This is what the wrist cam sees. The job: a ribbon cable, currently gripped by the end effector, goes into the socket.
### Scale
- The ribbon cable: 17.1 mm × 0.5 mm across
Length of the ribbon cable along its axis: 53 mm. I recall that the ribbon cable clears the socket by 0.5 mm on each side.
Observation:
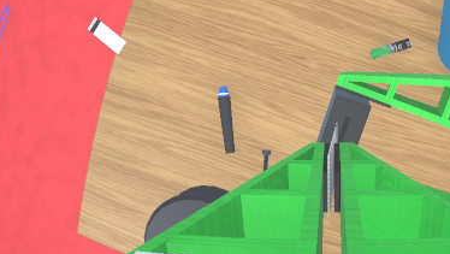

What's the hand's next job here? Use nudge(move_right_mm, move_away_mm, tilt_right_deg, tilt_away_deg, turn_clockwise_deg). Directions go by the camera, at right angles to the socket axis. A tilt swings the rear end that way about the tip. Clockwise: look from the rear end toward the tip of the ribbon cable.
nudge(1.8, -0.4, 3, 7, 18)
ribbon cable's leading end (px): (336, 144)
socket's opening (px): (341, 138)
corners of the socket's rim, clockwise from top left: (346, 116), (350, 118), (335, 159), (331, 158)
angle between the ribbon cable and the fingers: 7.6°
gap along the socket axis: 6.0 mm
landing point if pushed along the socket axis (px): (336, 139)
